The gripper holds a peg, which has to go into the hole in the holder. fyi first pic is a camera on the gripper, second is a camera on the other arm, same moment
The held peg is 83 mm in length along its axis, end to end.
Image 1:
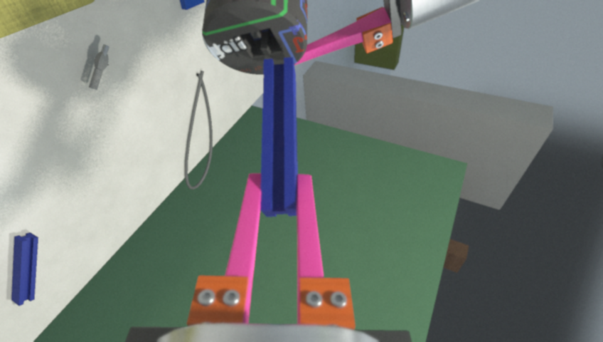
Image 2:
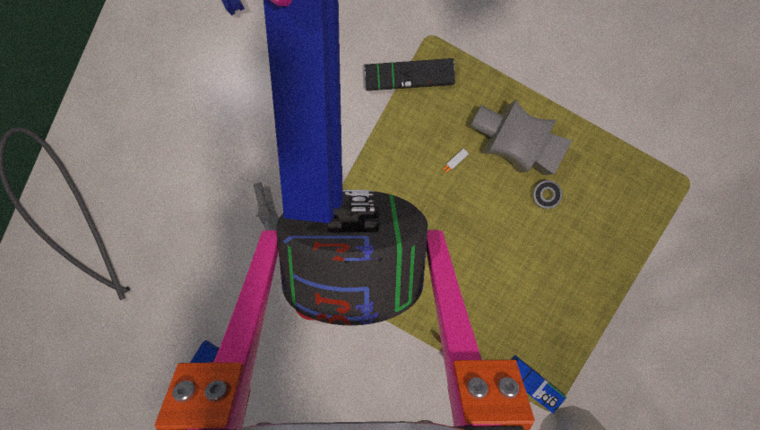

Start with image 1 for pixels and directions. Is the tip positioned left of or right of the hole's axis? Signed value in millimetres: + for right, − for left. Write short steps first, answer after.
Tip at [280, 67], hole at [260, 44]
Gap along the axis ≈ 7.2 mm
Pushed straight in, it lands at [280, 56]
Its miss has a component of 20.6 px right
Scale that way ≈ 1.81 px/mm
Offset = 20.6 / 1.81 = 11.4 mm
So: 11.4

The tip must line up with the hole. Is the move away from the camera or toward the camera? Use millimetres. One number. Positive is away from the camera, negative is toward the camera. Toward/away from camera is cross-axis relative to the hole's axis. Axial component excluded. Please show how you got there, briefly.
Image 1: tip at [280, 67], hole at [260, 44]
Image 2: tip at [314, 210], hole at [352, 220]
Let g be the gap along the axis, d the offset away from image 1's camera, and s the offset to the right in image 1
s ≈ 11.4 mm
In image 1 it looks 11.1 mm out along the axis: 0.77 g + 0.64 d - 0.03 s = 11.1
In image 2 it looks -13.2 mm across the axis (right is positive): -0.9 d - 0.44 s = -13.2
Solving: g = 7.3 mm, d = 9.1 mm
So: -9.1

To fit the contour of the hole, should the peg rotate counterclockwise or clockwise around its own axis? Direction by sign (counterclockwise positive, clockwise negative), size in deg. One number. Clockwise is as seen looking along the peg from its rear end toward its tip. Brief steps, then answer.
Across its tip, its midline runs from [266, 68] to [294, 66]
Matched to the hole, that would run from [267, 70] to [293, 64]
So it's rolled about 13° clockwise
So: 13

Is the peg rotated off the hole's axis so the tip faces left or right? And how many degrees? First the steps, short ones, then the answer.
Tip at [280, 67]
50 mm back along its center line: [280, 149]
If it were straight, that would be at [277, 149]
The difference has a component of 2.8 px right
At about 1.97 px/mm, that's 2.8 / 1.97 = 1.4 mm
Its rear end leans asin(1.4 / 50) = 2° that way, so its tip points left
So: 2° left

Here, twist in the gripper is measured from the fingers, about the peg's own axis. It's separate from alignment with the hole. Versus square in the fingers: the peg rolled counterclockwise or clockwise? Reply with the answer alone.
Counterclockwise
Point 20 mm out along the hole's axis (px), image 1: [258, 75]
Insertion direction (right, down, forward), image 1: [0.01, -0.94, 0.34]
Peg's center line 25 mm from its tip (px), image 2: [310, 140]
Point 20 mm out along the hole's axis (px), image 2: [352, 168]
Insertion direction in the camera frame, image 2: [-0.01, 0.91, 0.42]
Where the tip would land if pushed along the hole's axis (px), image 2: [315, 228]
